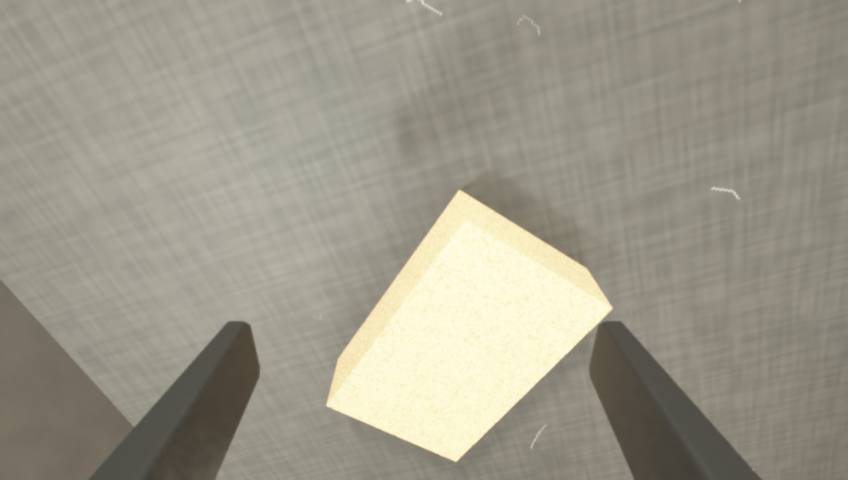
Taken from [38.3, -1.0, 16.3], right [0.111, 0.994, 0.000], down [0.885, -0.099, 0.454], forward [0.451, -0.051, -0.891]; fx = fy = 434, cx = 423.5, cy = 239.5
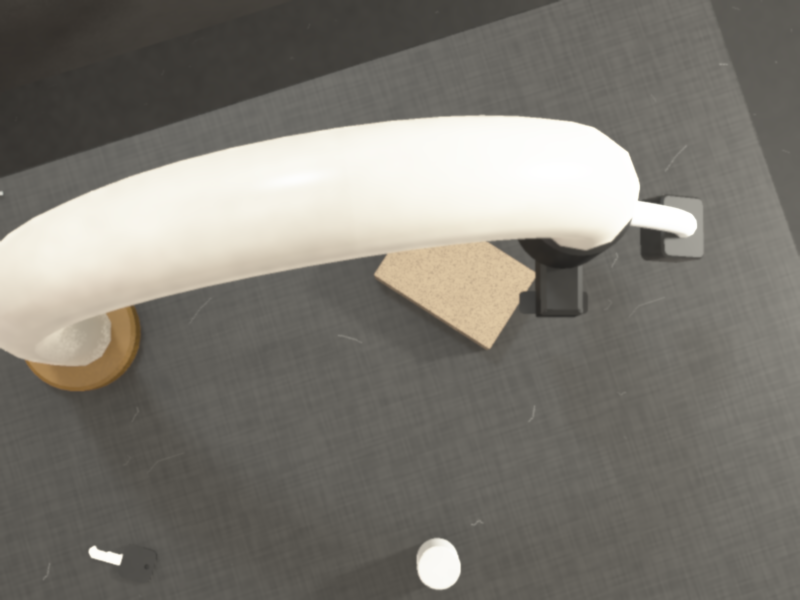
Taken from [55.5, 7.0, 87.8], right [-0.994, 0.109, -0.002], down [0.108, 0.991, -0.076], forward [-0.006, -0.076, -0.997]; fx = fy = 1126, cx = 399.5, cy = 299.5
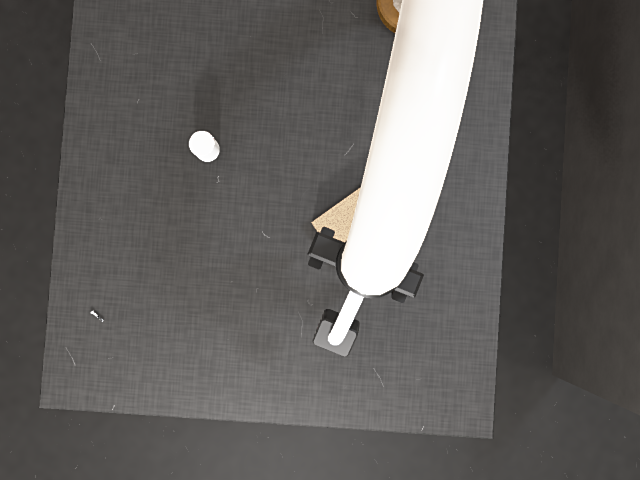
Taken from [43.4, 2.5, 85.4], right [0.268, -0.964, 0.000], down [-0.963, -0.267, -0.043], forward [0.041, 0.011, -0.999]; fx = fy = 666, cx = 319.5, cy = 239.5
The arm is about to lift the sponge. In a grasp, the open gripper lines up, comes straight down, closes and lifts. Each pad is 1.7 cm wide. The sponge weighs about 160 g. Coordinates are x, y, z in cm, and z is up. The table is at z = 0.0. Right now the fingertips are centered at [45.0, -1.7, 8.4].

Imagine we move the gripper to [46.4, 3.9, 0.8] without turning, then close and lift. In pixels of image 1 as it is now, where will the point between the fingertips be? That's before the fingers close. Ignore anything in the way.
[567, 231]

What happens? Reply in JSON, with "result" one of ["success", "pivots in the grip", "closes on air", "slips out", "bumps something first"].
{"result": "bumps something first"}

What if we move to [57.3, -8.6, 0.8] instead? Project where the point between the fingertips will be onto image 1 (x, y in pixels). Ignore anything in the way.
[320, 440]

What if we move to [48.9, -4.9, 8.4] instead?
[324, 468]

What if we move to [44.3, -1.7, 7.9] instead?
[421, 310]
